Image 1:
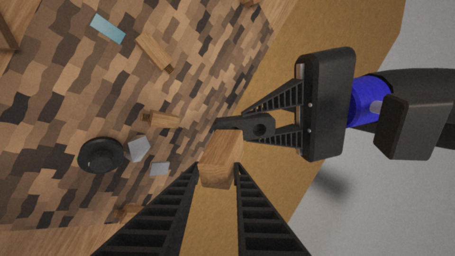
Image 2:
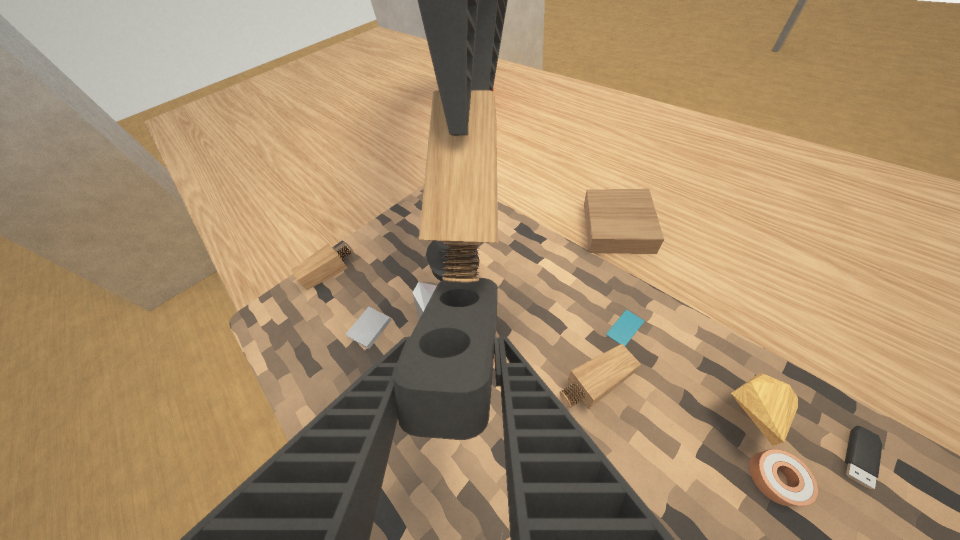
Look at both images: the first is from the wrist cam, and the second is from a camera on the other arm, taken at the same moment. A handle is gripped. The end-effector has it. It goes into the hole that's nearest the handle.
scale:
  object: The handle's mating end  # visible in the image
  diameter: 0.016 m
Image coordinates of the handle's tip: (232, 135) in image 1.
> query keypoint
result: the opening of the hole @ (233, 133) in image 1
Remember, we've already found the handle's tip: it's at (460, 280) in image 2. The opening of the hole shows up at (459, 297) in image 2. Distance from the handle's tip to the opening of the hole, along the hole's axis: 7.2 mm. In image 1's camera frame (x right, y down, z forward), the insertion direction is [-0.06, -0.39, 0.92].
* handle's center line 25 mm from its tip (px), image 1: (227, 146)
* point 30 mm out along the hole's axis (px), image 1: (236, 145)
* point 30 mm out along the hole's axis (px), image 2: (458, 228)
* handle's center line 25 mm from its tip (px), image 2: (462, 220)
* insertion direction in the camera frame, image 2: [-0.01, 0.93, 0.37]
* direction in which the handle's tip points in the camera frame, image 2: [-0.04, 1.00, 0.08]
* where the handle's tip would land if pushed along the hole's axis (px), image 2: (461, 295)
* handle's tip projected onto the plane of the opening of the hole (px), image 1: (232, 132)
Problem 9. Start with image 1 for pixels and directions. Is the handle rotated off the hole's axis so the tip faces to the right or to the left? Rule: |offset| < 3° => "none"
right
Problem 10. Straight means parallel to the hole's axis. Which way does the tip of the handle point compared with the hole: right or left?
Right
